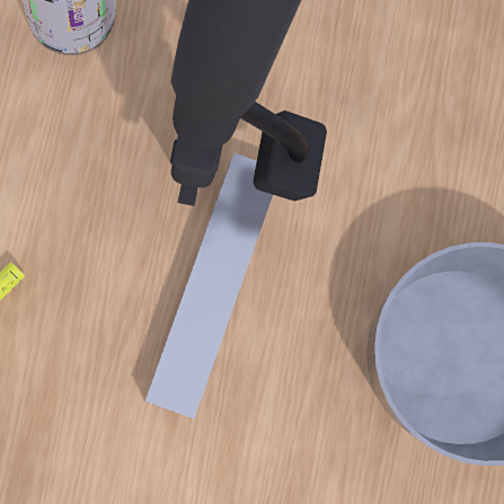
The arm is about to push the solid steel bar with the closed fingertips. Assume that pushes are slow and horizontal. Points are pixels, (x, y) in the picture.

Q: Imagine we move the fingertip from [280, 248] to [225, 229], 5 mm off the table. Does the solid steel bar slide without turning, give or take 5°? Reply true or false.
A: false
